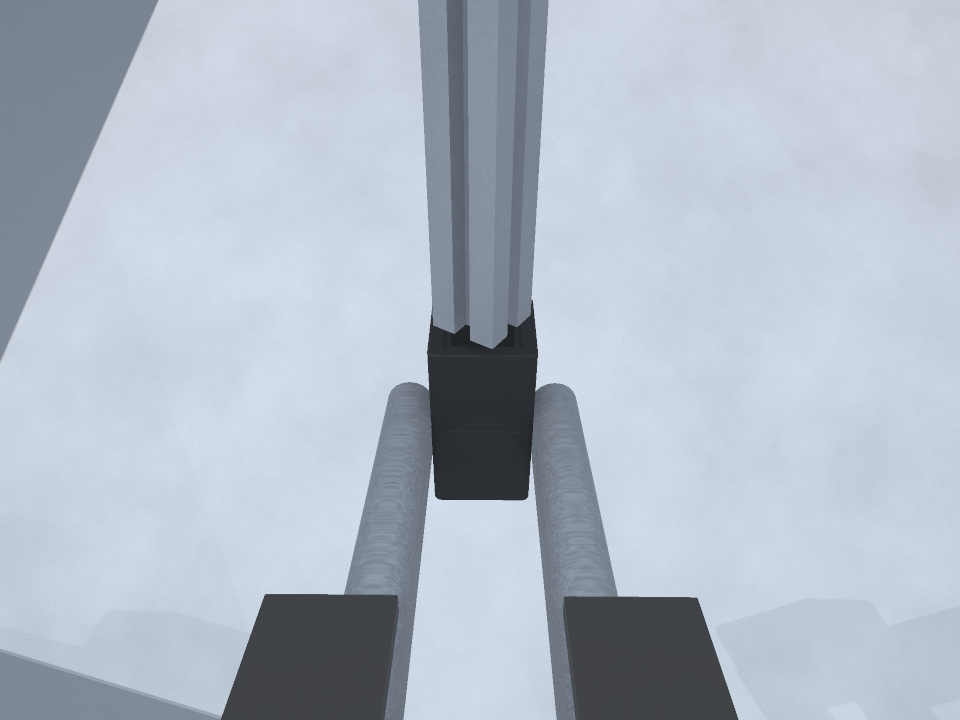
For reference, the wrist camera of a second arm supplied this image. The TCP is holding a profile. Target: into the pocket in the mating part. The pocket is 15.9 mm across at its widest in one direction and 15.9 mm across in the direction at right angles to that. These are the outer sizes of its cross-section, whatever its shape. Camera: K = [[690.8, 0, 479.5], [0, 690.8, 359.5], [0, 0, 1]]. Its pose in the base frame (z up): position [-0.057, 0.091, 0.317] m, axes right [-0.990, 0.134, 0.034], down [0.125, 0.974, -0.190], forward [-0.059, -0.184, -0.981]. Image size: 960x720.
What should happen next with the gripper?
Roll the profile 34° counterclockwise, as seen from its back end. Shift the profile 9 mm away from the camera. Then slide it straight in.

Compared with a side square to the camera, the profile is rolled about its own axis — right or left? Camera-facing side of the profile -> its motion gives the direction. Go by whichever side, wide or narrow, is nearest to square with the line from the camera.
left

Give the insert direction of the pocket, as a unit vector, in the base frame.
[0.07, 0.66, -0.75]

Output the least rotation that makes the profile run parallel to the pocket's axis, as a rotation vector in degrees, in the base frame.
[0, 0, 0]

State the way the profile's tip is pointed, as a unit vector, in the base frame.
[0.07, 0.66, -0.75]

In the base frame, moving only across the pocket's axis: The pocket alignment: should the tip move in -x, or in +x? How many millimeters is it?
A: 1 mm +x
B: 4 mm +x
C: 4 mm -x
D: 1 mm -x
D

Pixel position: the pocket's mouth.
(482, 323)

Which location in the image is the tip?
(482, 320)

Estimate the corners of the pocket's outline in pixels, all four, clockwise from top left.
(449, 304), (516, 305), (518, 344), (446, 344)

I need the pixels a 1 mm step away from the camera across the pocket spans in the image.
2.5

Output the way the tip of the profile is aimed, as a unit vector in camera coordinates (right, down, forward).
[0.00, 0.79, 0.61]

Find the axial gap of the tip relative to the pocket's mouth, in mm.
7 mm

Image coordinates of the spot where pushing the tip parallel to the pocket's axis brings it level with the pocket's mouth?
(482, 347)

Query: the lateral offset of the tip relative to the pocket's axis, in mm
9 mm
